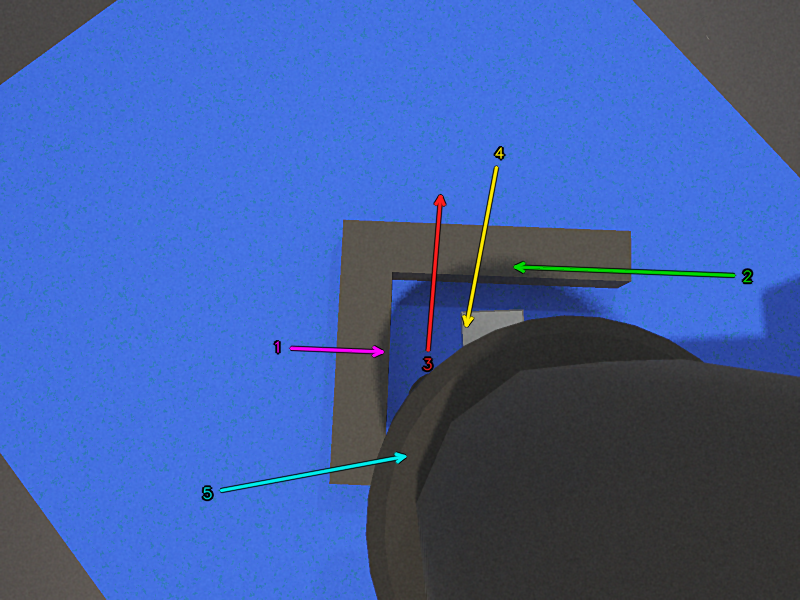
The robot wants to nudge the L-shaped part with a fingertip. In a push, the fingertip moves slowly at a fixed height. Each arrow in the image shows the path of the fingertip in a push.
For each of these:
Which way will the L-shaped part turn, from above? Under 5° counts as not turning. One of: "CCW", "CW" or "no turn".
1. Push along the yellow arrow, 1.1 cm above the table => CW
